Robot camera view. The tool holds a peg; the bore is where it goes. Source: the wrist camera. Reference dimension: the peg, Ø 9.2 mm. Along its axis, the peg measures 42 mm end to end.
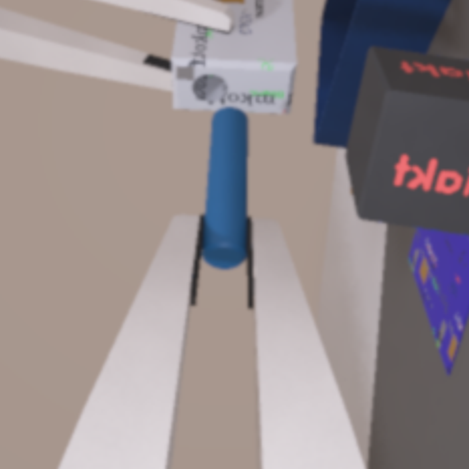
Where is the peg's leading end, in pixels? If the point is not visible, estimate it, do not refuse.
(230,118)

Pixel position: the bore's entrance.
(210,88)

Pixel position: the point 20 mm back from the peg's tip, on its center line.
(227,178)

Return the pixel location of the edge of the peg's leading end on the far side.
(229,129)

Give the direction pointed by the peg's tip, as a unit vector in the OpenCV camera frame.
[0.04, -0.69, 0.72]

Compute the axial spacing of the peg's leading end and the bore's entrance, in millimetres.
14.3 mm

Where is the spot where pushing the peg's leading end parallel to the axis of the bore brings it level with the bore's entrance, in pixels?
(232,81)

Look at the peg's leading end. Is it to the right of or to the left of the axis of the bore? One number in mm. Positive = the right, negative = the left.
5.7

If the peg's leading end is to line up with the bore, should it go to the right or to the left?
left

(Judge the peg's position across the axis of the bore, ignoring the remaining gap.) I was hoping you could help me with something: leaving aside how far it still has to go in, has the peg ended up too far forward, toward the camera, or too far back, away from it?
forward

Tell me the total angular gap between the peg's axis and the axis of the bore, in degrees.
0°
